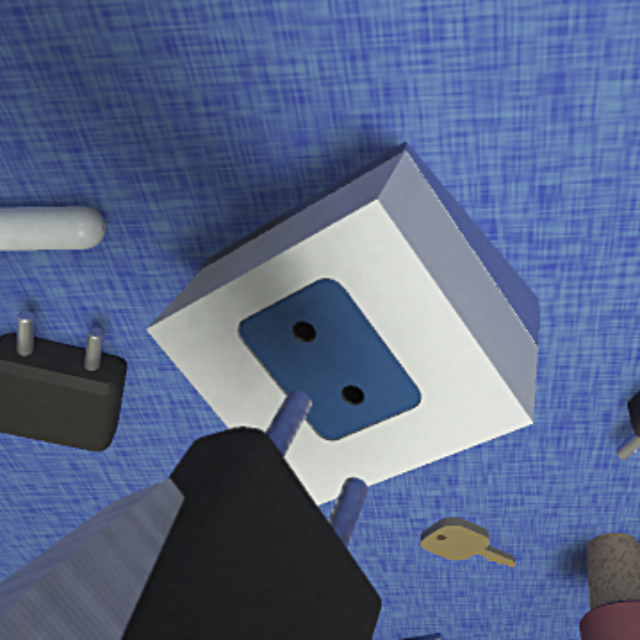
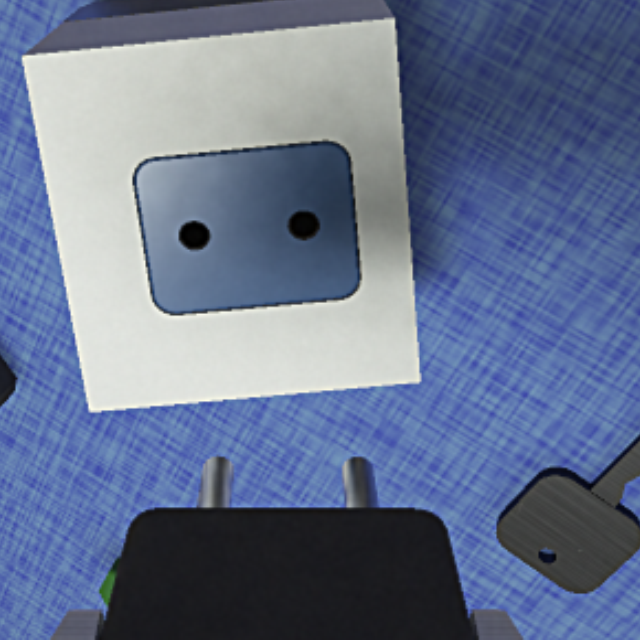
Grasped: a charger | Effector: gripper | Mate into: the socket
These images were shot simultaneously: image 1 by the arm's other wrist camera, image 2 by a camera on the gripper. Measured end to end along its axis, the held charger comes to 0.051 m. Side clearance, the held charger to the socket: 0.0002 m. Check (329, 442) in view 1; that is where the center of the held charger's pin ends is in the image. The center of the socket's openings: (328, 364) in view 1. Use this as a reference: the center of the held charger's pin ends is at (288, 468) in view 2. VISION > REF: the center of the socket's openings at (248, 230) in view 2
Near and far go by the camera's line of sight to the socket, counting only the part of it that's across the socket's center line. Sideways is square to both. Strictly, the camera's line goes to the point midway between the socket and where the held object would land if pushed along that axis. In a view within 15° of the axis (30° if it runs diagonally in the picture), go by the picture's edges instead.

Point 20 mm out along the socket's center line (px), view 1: (300, 423)
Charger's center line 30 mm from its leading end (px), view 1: (253, 604)
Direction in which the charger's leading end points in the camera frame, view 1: [0.24, -0.43, 0.87]
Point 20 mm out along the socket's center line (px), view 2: (243, 284)
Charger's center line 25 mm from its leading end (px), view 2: (287, 606)
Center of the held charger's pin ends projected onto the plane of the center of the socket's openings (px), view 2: (287, 322)
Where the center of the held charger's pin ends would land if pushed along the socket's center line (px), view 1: (382, 315)
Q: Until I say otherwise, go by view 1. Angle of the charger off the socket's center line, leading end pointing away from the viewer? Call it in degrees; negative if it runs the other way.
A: -3
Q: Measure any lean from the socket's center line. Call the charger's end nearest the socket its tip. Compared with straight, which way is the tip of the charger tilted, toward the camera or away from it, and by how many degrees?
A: Toward the camera, 3°
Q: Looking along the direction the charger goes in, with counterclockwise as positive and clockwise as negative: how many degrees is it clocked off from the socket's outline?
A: -6°
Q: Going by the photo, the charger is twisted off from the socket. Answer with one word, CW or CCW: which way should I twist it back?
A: CCW
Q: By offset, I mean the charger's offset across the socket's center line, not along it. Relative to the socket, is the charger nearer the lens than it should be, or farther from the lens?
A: Nearer
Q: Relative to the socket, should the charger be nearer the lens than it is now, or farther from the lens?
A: Farther
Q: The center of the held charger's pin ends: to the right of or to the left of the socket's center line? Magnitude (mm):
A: Right, 6.3 mm
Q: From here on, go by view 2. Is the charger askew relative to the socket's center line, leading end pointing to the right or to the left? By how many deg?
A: 0°
